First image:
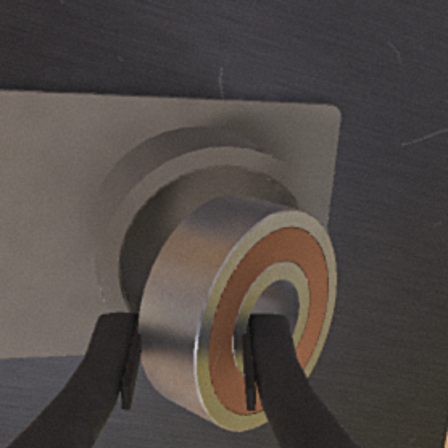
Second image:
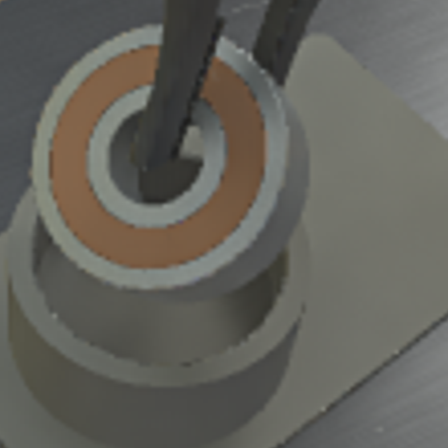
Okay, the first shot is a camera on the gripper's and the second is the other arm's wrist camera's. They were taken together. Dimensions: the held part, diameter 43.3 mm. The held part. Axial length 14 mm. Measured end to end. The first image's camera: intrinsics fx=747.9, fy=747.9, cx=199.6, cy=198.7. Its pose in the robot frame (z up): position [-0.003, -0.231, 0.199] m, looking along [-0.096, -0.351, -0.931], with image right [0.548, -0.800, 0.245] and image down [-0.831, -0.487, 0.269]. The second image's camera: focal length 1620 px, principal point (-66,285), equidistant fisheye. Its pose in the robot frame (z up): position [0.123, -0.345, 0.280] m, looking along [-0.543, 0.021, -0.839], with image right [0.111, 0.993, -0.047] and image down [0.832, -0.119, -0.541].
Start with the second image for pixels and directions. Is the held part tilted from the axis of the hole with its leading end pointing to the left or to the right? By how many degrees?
right, 20°

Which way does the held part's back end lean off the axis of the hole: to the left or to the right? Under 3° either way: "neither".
left

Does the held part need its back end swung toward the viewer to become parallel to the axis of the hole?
no

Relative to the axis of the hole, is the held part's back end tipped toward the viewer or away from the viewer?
toward

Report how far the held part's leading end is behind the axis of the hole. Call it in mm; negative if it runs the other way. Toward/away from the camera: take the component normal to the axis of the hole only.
4.5

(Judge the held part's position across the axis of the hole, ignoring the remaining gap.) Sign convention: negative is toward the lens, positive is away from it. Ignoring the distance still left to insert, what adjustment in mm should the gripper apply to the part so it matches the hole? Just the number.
-4.5
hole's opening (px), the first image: (218,263)
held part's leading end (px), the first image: (217,299)
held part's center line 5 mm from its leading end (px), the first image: (236,306)
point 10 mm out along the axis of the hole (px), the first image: (231,279)
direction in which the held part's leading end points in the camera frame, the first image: [-0.73, -0.20, 0.65]
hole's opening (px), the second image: (160,252)
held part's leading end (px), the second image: (184,174)
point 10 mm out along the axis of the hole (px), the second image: (164,219)
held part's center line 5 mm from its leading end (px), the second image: (174,167)
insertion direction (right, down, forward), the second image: [0.05, 0.54, 0.84]
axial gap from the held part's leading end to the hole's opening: 17.1 mm
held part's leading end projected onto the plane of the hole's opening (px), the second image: (176,233)
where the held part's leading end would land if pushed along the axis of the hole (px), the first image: (197,269)
